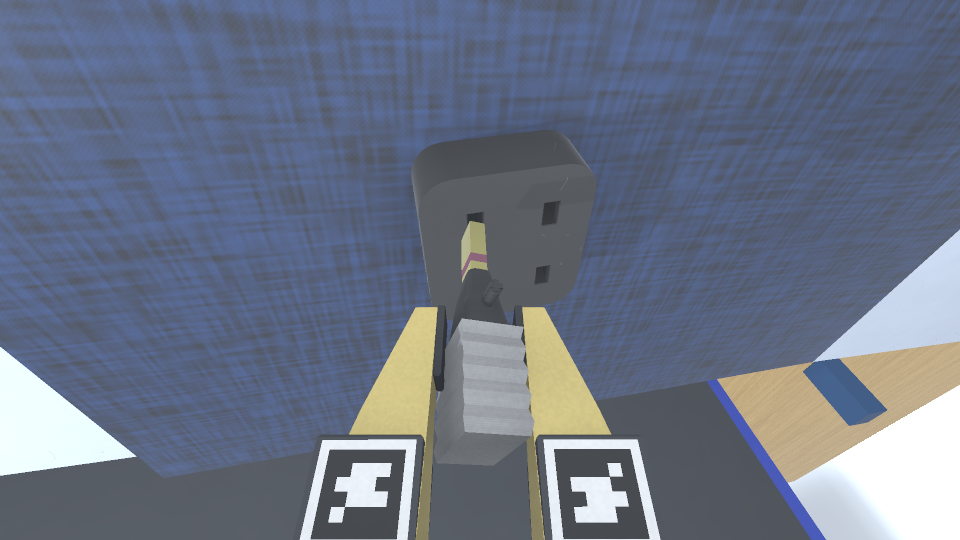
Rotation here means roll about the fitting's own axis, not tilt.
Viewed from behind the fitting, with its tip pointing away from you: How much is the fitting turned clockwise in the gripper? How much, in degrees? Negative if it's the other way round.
18
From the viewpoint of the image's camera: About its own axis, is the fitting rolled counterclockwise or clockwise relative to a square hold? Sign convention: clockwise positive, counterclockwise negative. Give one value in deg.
18
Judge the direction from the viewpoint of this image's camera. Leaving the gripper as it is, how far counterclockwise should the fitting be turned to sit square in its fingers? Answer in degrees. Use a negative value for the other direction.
18
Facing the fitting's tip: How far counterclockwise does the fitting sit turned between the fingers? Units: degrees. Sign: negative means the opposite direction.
18
